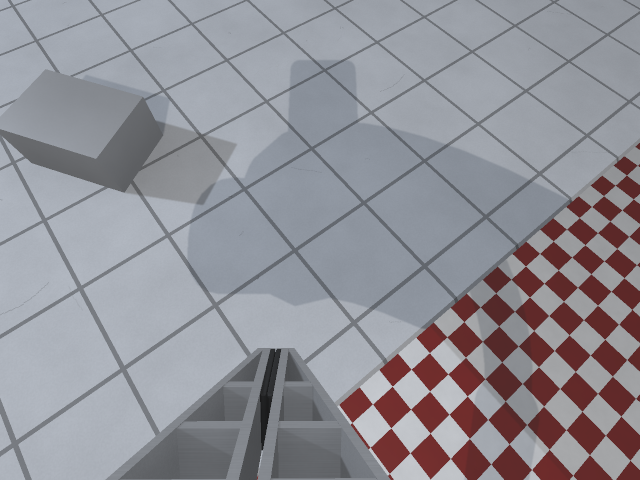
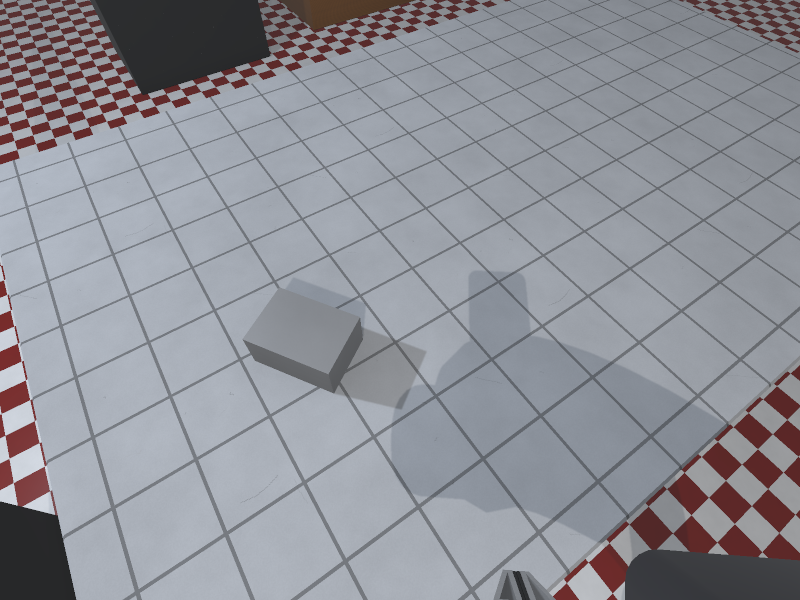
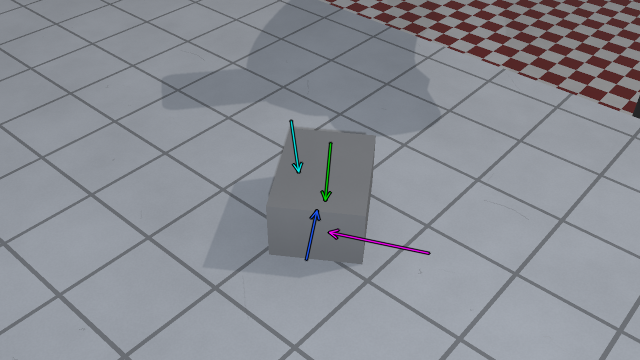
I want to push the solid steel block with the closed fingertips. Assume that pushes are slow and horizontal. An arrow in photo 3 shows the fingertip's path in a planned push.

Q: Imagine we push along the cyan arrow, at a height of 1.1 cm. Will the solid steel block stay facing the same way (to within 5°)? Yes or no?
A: No
